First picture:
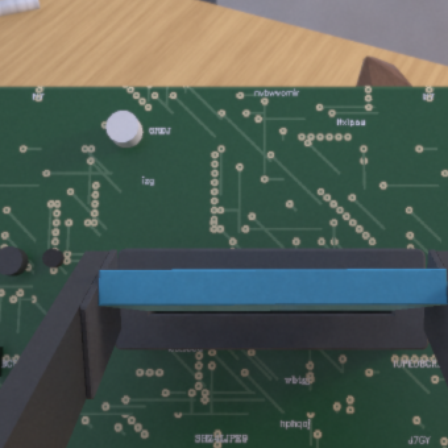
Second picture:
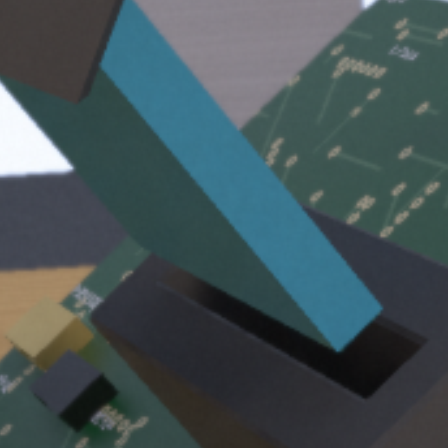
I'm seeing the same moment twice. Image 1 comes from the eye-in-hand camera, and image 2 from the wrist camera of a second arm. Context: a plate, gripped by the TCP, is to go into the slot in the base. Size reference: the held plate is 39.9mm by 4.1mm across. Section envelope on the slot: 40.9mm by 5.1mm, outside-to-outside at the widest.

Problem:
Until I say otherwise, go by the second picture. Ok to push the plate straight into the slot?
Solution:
Yes. It's lined up and straight, so slide it straight in.
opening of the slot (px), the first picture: (271, 298)
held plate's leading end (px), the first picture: (271, 298)
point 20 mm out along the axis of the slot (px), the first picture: (272, 294)
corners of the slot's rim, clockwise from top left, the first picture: (151, 283), (391, 283), (392, 313), (150, 313)
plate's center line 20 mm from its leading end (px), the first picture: (272, 293)
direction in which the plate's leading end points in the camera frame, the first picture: [0.00, 0.20, 0.98]
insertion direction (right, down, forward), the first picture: [0.00, 0.20, 0.98]
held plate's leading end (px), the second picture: (250, 275)
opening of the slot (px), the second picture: (277, 308)
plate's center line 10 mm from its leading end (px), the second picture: (164, 172)
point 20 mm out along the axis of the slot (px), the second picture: (103, 100)
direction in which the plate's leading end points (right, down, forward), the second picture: [0.61, 0.64, 0.46]
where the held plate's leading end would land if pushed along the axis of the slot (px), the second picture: (277, 308)
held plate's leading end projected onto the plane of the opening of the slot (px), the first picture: (271, 298)
